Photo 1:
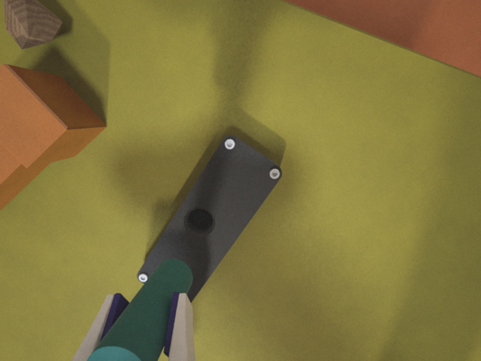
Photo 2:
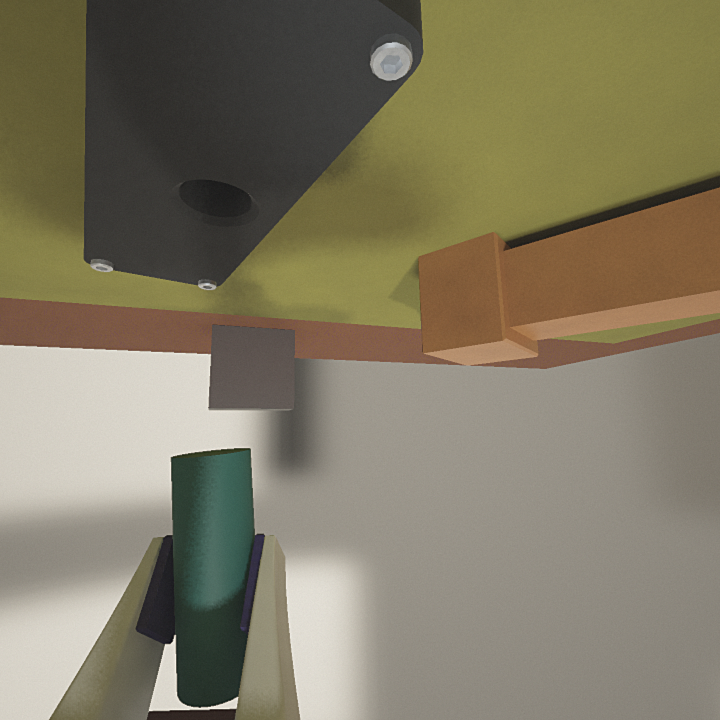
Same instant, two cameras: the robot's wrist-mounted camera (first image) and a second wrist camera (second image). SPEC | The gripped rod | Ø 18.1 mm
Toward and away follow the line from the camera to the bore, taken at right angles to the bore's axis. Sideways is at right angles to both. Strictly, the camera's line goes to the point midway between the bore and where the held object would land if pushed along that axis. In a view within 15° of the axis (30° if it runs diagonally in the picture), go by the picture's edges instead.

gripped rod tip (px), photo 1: (173, 276)
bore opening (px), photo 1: (199, 222)
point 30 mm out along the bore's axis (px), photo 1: (191, 241)
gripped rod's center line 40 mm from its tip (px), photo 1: (133, 345)
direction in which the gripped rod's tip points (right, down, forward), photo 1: [0.07, -0.18, 0.98]
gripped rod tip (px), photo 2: (212, 452)
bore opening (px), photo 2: (216, 205)
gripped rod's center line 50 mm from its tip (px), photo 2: (220, 677)
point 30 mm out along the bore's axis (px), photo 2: (210, 312)
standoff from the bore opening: 65.1 mm
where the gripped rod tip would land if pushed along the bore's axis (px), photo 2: (223, 205)
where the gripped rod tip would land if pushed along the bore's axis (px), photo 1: (196, 221)
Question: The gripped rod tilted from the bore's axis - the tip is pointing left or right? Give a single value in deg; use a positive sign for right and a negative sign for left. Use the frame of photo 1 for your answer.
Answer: +5
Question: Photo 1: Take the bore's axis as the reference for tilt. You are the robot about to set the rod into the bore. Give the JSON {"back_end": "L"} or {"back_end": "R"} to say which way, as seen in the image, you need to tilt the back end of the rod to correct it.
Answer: {"back_end": "R"}
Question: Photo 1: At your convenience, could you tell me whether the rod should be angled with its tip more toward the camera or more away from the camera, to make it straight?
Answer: Toward
